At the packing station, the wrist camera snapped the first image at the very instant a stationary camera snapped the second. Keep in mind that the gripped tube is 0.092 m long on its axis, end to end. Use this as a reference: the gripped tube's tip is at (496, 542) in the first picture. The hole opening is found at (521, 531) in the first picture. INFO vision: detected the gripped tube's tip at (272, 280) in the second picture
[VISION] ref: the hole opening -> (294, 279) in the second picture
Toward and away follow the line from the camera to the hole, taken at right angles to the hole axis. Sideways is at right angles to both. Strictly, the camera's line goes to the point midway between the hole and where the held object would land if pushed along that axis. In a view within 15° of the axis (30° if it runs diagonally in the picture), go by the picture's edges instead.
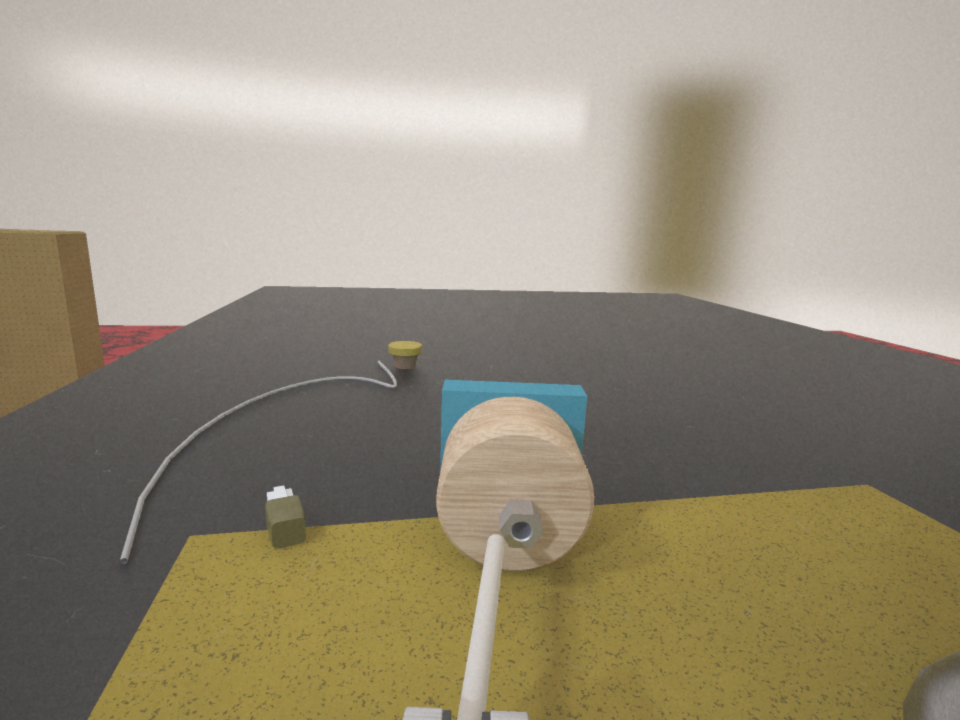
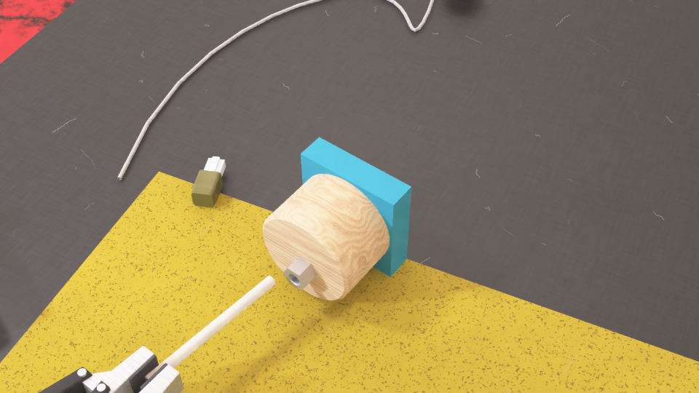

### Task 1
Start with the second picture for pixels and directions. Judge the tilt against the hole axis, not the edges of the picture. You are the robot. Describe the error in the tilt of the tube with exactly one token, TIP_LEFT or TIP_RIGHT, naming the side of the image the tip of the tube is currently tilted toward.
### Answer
TIP_RIGHT
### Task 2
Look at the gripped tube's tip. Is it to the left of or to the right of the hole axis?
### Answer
Left
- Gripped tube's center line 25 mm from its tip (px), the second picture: (240, 305)
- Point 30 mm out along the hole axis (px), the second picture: (260, 313)
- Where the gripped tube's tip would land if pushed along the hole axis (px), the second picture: (280, 271)
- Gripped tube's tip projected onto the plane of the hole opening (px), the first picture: (495, 529)
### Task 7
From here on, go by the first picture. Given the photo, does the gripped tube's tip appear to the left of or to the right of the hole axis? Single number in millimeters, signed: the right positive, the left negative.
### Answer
-10.1
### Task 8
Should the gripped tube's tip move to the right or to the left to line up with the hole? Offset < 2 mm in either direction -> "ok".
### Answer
Right
